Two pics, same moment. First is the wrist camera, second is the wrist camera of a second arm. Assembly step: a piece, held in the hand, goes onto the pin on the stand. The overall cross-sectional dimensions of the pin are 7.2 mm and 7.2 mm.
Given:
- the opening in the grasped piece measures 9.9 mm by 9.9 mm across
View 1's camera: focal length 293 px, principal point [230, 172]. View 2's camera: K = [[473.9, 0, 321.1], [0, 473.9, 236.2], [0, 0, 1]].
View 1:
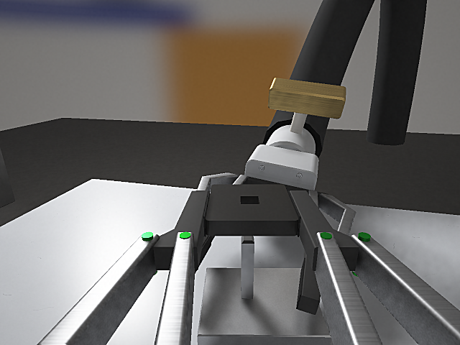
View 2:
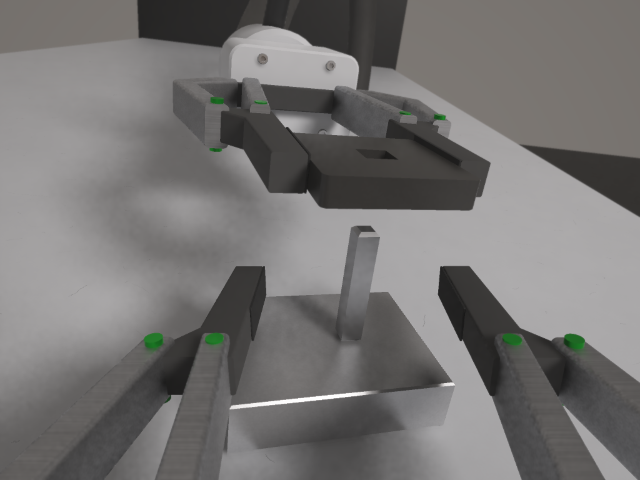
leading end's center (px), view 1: [249, 214]
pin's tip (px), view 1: [247, 238]
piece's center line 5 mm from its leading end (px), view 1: [249, 206]
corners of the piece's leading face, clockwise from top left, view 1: [212, 197], [283, 197], [298, 236], [205, 236]
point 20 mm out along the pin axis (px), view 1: [248, 206]
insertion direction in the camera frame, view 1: [0.01, 0.94, 0.34]
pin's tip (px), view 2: [365, 228]
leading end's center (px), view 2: [371, 182]
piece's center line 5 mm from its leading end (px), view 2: [374, 166]
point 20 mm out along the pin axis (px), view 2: [376, 167]
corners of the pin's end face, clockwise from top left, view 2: [356, 225], [370, 225], [375, 231], [361, 231]
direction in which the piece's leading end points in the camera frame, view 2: [-0.12, 0.91, 0.41]
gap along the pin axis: 15.2 mm
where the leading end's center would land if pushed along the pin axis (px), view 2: [363, 228]
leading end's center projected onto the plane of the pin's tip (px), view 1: [249, 238]
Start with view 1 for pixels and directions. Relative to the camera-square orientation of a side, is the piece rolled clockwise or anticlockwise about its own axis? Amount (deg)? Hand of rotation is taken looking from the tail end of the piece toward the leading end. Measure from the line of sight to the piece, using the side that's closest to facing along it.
anticlockwise, 3.2°
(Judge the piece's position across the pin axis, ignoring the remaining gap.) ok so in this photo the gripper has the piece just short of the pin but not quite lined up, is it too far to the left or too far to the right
too far to the right
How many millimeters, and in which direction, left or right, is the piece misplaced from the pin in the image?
0.7 mm, right
